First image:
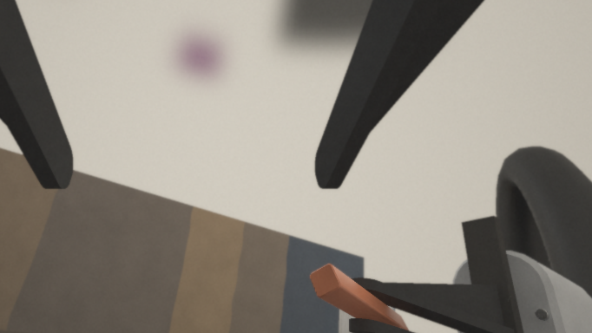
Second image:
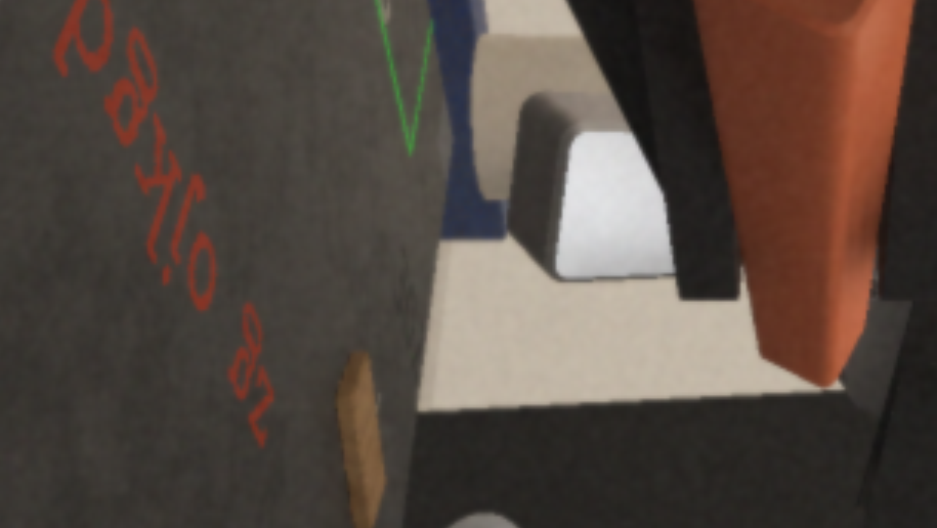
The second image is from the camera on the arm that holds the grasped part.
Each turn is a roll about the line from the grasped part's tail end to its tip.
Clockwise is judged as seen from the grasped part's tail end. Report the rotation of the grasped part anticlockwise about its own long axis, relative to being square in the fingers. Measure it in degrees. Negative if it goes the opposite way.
-27
